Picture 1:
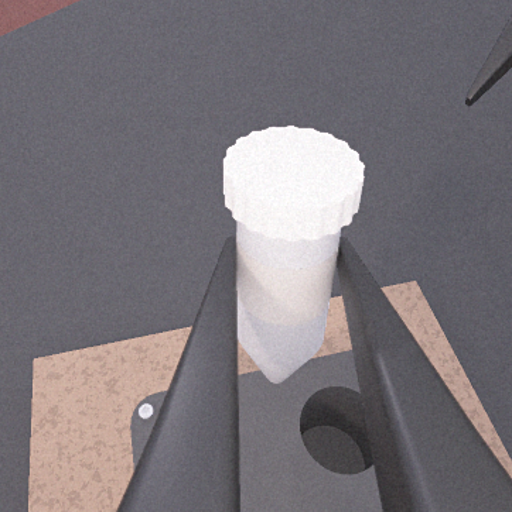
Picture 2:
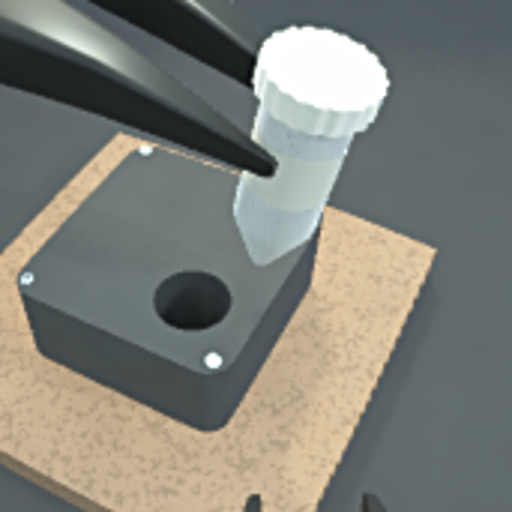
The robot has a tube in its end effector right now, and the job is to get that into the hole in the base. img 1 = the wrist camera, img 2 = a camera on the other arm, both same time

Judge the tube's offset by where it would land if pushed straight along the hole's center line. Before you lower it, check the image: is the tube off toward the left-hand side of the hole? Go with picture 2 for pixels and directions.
No
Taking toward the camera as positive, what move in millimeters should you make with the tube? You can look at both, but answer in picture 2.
8.9 mm
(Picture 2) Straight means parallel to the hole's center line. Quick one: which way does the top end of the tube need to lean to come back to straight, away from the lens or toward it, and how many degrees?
Away from the lens, 6.5°
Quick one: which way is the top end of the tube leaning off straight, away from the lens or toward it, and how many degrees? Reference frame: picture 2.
Toward the lens, 6.5°
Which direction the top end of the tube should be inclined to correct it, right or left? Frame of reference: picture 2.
It should be inclined to the left.
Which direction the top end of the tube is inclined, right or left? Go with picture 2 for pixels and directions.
It is inclined to the right.
